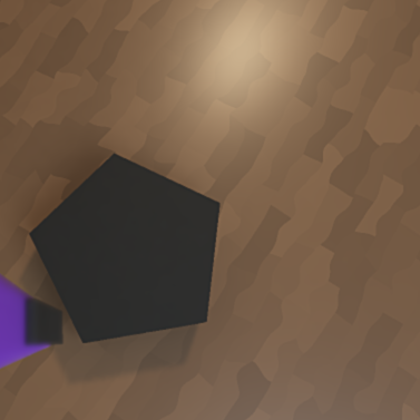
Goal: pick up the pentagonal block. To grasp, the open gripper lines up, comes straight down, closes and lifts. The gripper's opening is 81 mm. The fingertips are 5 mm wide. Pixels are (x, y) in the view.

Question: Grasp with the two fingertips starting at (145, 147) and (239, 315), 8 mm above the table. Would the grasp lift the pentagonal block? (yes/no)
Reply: no
